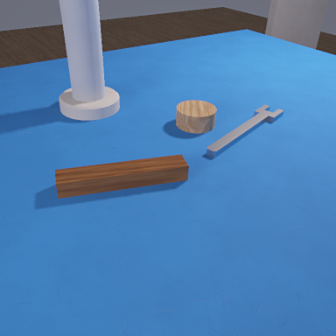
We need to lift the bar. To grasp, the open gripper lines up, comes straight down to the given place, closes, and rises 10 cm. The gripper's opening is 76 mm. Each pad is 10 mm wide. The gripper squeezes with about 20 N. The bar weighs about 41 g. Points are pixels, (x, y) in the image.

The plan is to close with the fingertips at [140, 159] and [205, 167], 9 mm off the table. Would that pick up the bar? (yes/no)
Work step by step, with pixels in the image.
Way in: clear.
The fingers overlap it by 9 mm from their tips.
They meet a corner or a slope.
That's too steep for friction to hold.
Answer: no
